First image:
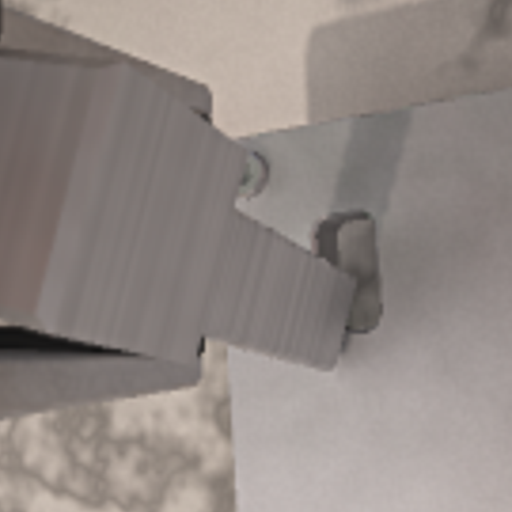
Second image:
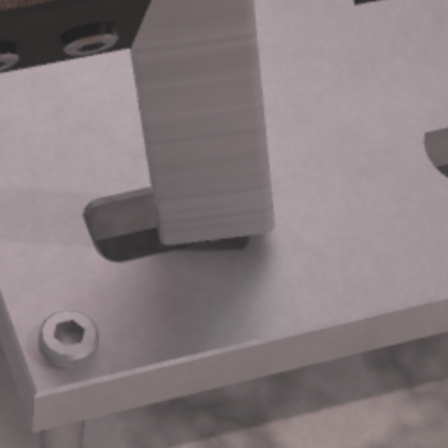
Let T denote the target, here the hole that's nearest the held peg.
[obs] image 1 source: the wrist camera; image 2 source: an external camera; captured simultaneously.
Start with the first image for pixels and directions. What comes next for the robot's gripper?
Tilt the held peg's back end 9° toward the bottom of the picture and 8° away from the viewer, pivoting on its leading end. Roll it 15° anticlockwise, as seen from its back end. Shift the held peg 6.2 mm toward the top of the picture and 2.5 mm toward the viewer. Then guide it straight in.
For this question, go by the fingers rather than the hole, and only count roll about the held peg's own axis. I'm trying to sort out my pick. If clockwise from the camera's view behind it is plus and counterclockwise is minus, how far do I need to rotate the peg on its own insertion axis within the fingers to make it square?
-11°
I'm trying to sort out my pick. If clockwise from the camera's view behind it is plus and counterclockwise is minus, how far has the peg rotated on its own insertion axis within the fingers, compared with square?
11°
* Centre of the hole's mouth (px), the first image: [345, 272]
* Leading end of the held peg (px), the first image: [323, 320]
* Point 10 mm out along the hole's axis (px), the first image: [310, 271]
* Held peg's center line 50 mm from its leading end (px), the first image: [147, 247]
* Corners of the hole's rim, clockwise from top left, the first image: [312, 219], [372, 212], [379, 328], [319, 331]
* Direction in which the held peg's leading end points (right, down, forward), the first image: [0.47, 0.14, 0.87]
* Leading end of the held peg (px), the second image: [215, 220]
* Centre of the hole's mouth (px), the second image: [156, 219]
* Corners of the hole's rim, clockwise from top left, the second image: [83, 205], [205, 178], [230, 233], [105, 262]
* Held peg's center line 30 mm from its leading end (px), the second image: [190, 17]
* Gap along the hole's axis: 1.4 mm
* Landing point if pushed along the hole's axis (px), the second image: [214, 227]
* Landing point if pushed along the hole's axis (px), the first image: [328, 319]
